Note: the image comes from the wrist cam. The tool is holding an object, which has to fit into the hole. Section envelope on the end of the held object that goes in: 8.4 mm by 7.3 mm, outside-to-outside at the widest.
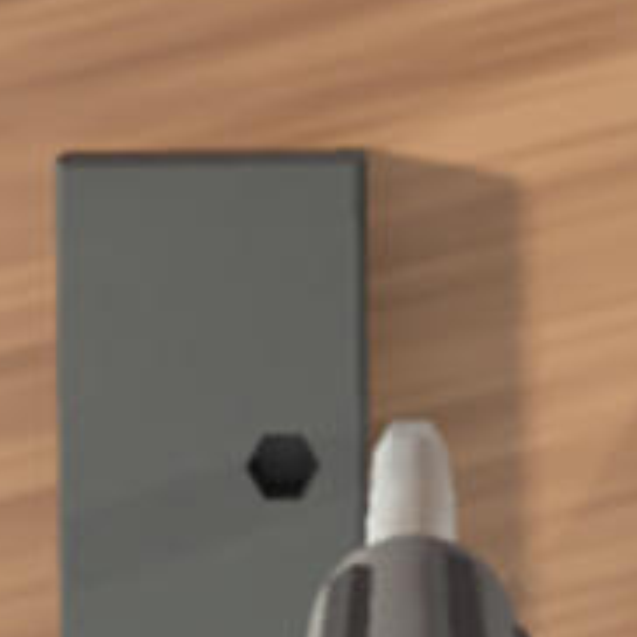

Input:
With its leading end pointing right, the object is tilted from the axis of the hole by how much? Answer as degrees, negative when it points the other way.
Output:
0
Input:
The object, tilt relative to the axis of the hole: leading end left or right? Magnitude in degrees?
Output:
0 degrees
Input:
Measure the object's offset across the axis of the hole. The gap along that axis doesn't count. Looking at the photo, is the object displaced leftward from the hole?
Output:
No
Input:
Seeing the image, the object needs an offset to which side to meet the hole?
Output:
The left
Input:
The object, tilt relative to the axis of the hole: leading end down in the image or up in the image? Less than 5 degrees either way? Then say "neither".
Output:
neither
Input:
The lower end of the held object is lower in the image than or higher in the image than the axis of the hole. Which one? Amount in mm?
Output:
3 mm higher
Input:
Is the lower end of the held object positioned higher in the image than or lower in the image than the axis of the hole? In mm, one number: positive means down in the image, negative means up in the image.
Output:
-3
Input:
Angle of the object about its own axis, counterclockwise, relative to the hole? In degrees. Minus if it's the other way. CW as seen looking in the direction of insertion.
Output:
0
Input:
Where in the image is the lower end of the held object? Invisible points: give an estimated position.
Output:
[411, 452]
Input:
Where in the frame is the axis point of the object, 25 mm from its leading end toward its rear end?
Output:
[412, 507]
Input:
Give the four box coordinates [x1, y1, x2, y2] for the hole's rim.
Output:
[246, 433, 319, 500]
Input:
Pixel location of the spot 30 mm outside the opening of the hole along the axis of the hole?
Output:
[266, 533]
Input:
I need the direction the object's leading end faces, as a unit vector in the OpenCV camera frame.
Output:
[-0.01, -0.01, 1.00]
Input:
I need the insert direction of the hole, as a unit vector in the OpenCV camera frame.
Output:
[-0.01, -0.01, 1.00]
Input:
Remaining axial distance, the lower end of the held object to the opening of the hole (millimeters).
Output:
Unclear when looking along the axis: probably 0 to 25 mm. A side view would help.
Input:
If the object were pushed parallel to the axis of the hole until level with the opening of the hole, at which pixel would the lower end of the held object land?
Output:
[411, 439]
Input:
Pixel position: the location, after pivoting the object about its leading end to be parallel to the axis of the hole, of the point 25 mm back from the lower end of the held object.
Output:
[413, 507]
